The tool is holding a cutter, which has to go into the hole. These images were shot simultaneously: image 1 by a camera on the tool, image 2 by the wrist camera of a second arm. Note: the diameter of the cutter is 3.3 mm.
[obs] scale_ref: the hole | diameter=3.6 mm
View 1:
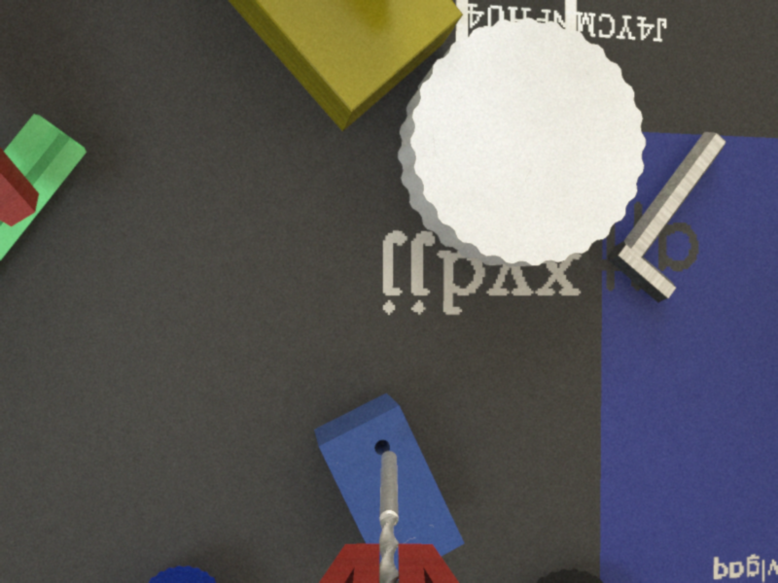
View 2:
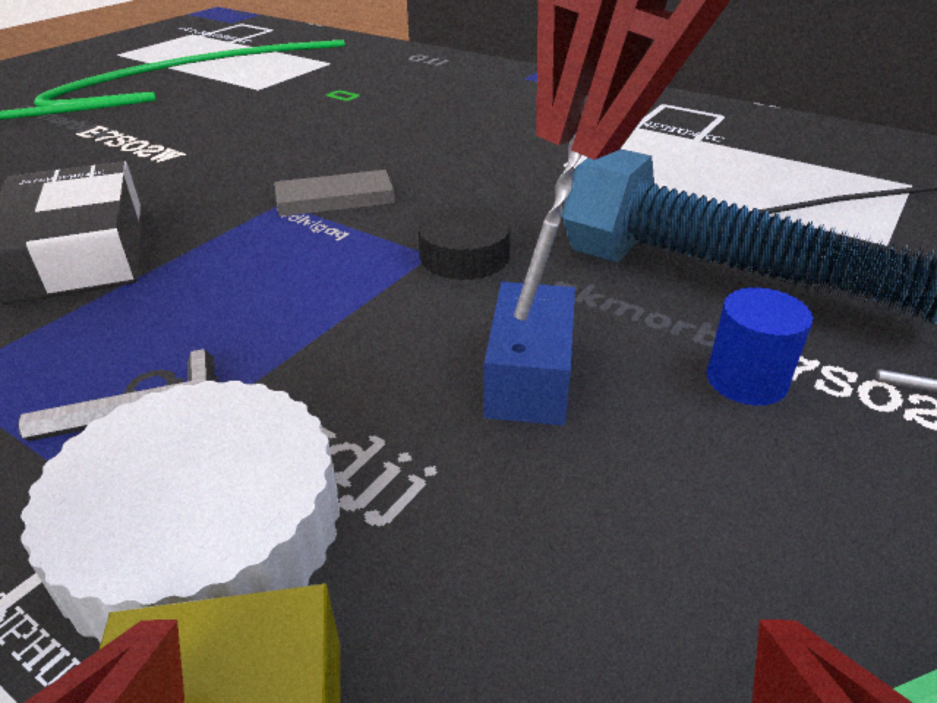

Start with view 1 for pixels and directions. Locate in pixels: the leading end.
[389, 457]
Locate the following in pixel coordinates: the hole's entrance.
[382, 447]
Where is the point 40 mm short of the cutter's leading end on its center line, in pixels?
[389, 572]
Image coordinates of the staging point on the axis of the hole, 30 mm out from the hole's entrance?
[408, 486]
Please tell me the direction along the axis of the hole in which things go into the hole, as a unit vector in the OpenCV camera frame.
[-0.17, -0.01, 0.99]
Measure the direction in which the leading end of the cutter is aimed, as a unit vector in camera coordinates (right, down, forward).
[0.00, -0.20, 0.98]
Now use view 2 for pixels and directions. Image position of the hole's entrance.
[518, 348]
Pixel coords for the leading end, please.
[520, 317]
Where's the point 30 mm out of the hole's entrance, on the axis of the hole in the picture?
[523, 238]
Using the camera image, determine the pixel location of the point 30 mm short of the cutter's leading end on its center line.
[559, 199]
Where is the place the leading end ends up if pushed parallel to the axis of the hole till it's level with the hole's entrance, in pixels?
[518, 348]
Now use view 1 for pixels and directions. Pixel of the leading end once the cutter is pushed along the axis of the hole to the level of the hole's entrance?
[382, 447]
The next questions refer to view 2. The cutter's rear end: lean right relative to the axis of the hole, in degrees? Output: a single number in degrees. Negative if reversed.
13.8
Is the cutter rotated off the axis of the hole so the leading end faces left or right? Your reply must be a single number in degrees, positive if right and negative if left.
-13.8
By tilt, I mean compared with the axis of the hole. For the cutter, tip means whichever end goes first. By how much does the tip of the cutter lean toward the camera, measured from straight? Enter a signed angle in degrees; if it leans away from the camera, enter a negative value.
5.1°
